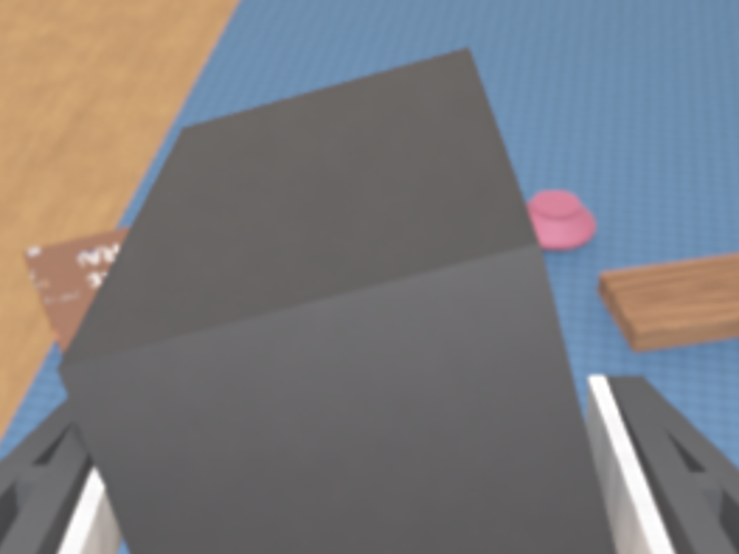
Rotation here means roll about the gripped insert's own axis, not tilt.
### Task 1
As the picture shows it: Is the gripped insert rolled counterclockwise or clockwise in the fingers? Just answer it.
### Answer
counterclockwise

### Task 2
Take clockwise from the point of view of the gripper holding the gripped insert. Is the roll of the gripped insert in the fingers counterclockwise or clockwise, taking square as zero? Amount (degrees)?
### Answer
16° counterclockwise

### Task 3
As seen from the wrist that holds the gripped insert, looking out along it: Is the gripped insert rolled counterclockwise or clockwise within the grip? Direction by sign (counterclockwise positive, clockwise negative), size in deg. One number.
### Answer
+16
